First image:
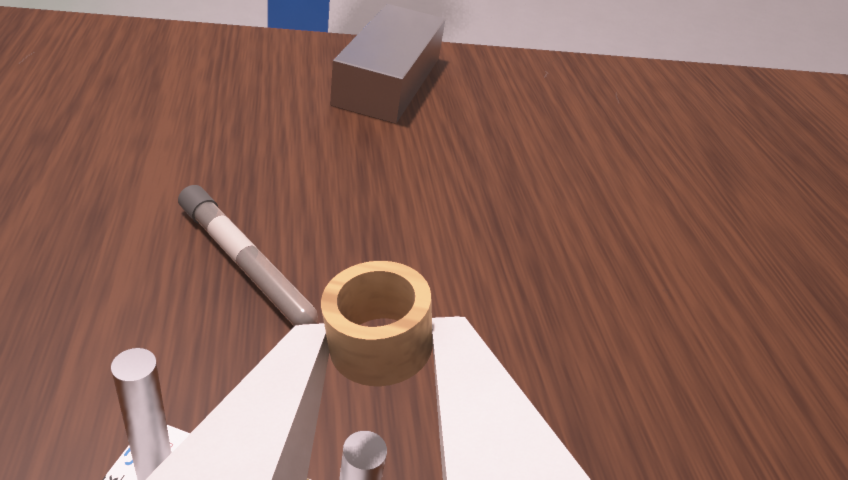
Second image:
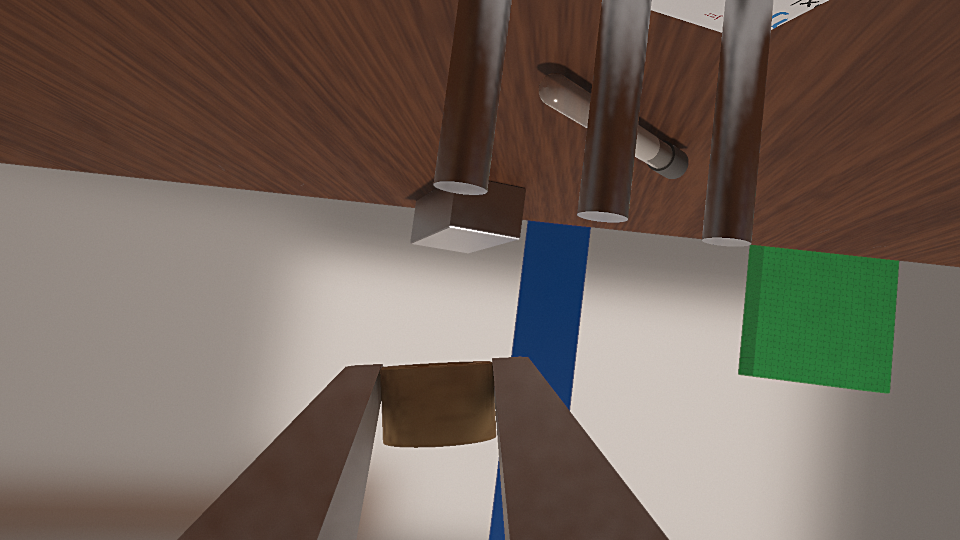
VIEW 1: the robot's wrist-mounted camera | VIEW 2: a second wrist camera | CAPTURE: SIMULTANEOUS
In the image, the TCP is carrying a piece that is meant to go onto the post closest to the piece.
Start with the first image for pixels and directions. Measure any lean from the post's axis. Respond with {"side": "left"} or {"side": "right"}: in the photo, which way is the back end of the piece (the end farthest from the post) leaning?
{"side": "left"}
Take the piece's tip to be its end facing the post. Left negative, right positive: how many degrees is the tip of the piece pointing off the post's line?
10°
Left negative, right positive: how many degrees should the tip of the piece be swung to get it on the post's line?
-10°
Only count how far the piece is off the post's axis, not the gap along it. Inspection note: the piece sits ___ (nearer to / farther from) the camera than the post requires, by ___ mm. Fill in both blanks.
Farther from, 3 mm
